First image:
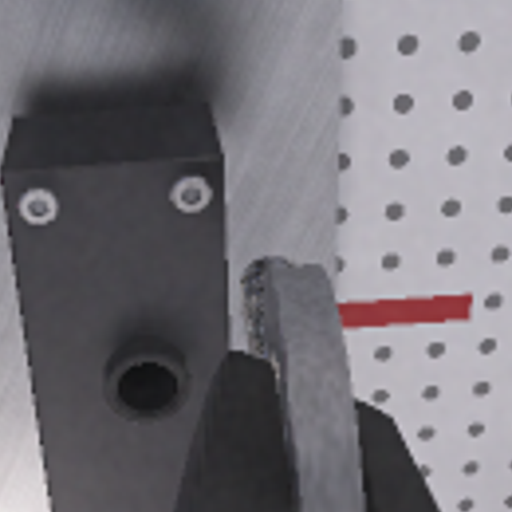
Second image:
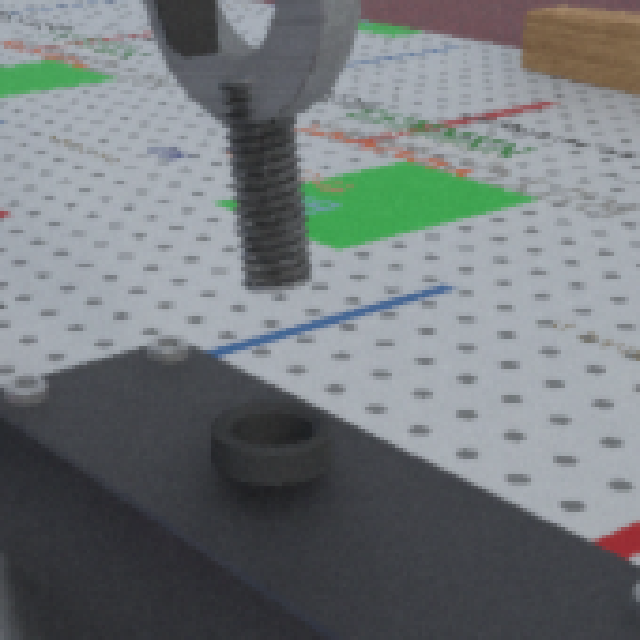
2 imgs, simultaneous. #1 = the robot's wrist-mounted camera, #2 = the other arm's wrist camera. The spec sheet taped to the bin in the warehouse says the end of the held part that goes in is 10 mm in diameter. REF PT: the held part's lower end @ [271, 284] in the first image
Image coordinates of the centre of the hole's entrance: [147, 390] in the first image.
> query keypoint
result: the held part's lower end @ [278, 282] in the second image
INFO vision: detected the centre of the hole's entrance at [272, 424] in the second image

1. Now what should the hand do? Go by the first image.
Tilt the held part's rear end 3 degrees right and 8 degrees away from the camera, pivoting on its tip. Shift the held part 22.2 mm left and 21.3 mm away from the camera. Then guide it straight in.
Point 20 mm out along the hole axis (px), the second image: [275, 263]
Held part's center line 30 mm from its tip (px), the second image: [251, 53]
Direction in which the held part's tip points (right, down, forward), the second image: [0.15, 0.89, 0.43]
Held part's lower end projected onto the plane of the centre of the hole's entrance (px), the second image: [277, 331]
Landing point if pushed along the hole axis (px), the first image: [264, 260]
